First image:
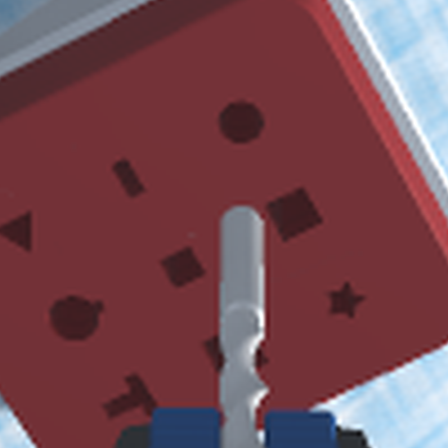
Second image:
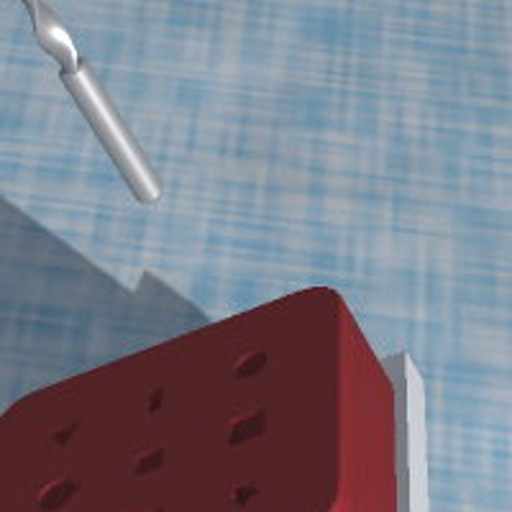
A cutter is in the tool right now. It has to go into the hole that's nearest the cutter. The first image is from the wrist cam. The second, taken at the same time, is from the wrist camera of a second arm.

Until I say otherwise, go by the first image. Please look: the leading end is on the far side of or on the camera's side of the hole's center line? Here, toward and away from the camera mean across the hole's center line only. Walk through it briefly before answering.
The first image: leading end at (241, 222), hole at (240, 122)
The second image: leading end at (152, 195), hole at (250, 364)
Let g be the gap along the axis, d the offset away from the first image's camera, and s the offset to the right in the first image
s ≈ -0.1 mm
In the first image it looks 11.2 mm out along the axis: 0.37 g + 0.93 d = 11.2
In the second image it looks 28.6 mm out along the axis: 0.83 g - 0.37 d - 0.42 s = 28.6
Solving: g = 33.8 mm, d = -1.4 mm
=> camera's side
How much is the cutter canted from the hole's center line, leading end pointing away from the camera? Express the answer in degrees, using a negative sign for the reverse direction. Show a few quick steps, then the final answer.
If it were straight, the cutter would be seen about 25° from end-on
It's seen about 25° from end-on
Its rear end leans 25 - 25 = 0°
=> 0
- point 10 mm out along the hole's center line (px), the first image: (241, 152)
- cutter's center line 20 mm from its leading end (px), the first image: (242, 304)
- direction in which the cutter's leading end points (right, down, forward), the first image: [0.02, -0.25, 0.97]
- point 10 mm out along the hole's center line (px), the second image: (221, 318)
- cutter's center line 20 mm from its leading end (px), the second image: (85, 88)
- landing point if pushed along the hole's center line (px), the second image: (254, 358)
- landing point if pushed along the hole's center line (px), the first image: (240, 112)
